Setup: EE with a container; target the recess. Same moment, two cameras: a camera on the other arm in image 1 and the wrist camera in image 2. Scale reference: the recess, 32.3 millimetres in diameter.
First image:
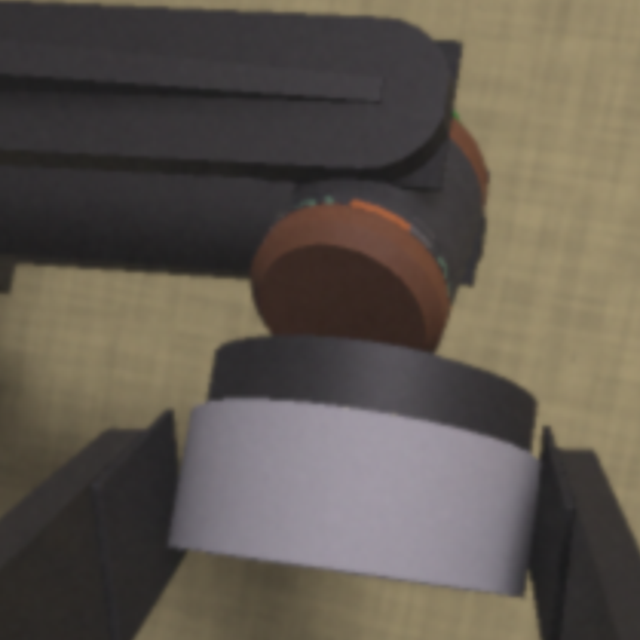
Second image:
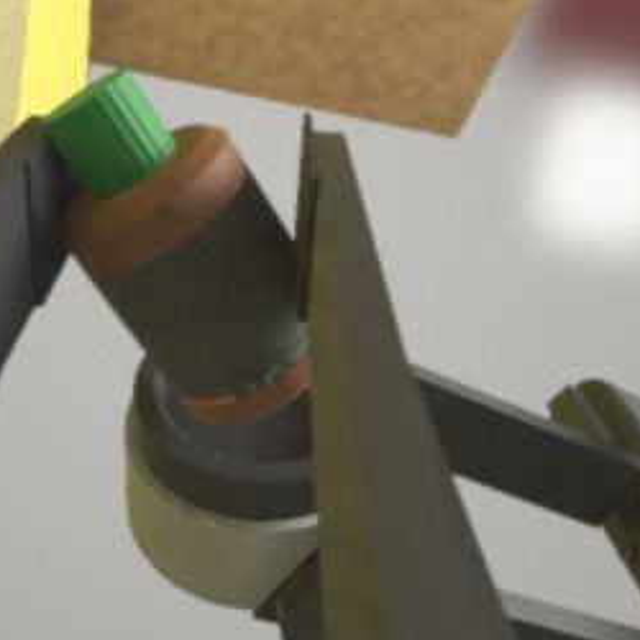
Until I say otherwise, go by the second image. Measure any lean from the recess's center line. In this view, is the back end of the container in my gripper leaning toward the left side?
Yes
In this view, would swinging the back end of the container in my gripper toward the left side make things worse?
Yes
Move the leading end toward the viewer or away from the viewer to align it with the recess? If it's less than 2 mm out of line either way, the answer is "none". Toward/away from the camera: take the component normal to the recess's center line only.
away
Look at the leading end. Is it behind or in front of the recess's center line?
in front
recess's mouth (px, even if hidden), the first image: (378, 386)
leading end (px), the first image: (342, 318)
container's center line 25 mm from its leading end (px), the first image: (389, 210)
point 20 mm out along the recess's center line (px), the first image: (400, 236)
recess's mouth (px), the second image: (261, 382)
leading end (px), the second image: (267, 364)
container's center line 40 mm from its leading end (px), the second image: (117, 145)
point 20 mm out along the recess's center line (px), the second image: (269, 275)
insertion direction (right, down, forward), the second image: [-0.05, 0.91, 0.40]
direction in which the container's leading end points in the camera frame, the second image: [0.50, 0.80, 0.33]
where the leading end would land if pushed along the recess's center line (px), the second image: (264, 408)
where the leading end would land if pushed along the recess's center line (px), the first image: (332, 381)
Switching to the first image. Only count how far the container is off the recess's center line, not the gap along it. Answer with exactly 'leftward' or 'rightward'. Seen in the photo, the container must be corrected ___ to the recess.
rightward
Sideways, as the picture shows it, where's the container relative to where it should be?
Too far left
